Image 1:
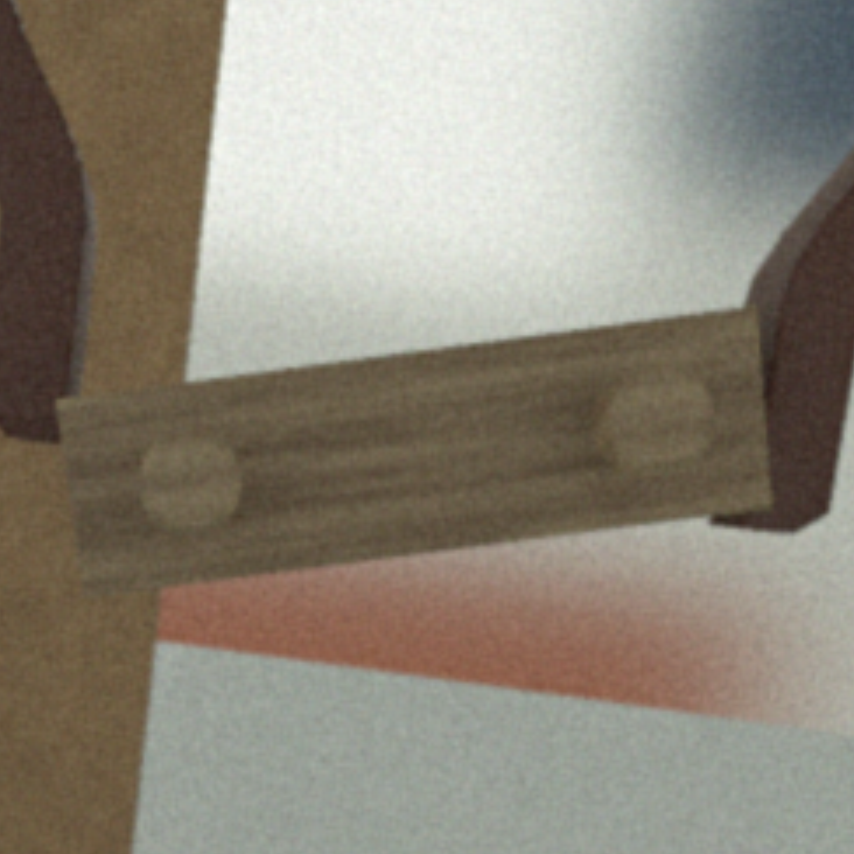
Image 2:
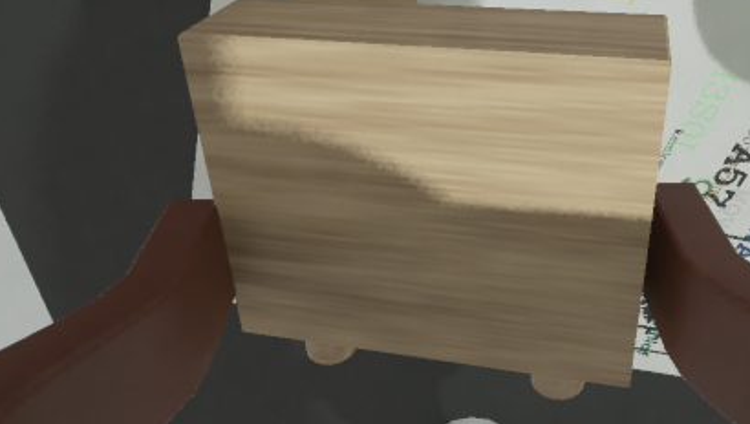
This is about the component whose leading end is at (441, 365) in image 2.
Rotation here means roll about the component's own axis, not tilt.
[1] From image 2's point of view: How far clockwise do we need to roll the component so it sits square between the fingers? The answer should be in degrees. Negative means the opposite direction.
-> -14
